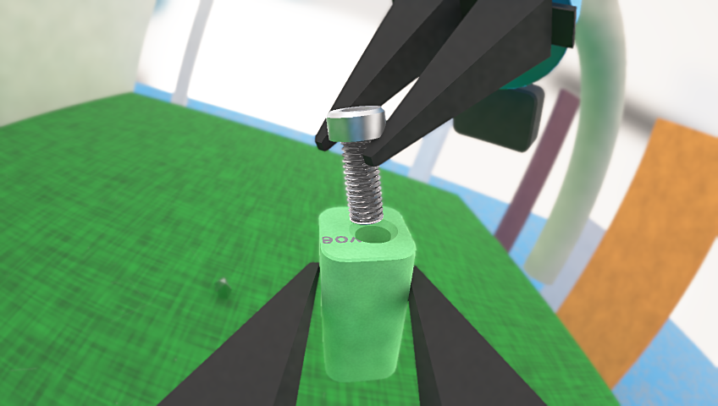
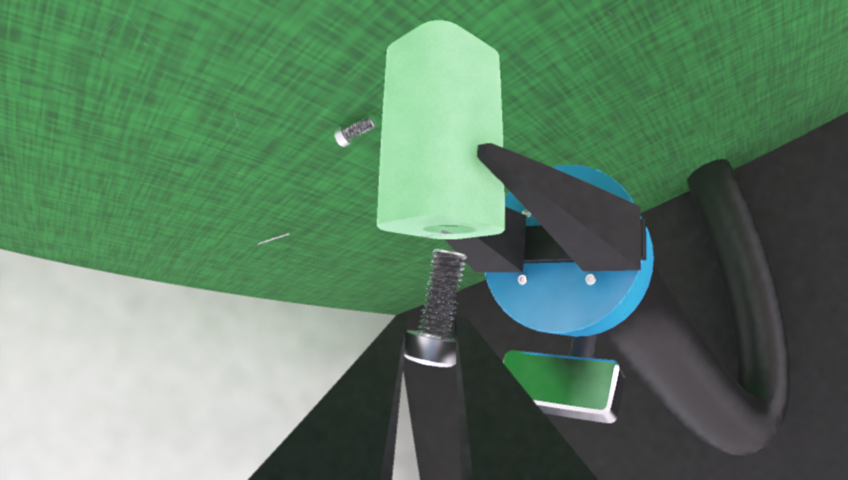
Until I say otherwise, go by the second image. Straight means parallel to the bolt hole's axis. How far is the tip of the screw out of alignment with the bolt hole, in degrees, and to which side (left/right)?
10 degrees, right

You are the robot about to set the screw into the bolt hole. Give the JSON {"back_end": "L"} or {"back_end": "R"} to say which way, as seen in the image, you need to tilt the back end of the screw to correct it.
{"back_end": "R"}

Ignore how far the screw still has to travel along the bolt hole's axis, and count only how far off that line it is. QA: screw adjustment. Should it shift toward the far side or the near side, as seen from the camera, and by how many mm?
Near side, 4 mm

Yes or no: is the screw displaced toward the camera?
No

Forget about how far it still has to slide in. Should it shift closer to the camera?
Yes
